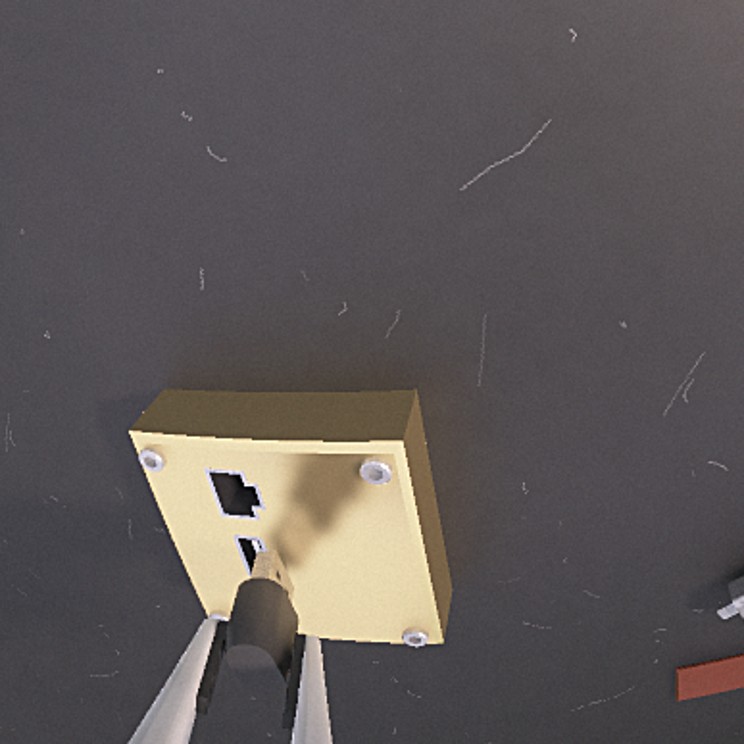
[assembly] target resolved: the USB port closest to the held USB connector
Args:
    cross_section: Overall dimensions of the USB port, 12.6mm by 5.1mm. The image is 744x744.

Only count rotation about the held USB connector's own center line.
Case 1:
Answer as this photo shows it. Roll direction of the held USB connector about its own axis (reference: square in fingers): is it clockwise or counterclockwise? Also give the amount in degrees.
Counterclockwise, 25°
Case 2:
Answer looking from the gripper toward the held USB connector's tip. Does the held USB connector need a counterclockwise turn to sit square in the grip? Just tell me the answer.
No
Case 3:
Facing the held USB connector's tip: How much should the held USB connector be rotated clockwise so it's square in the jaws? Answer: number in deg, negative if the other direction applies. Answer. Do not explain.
-25
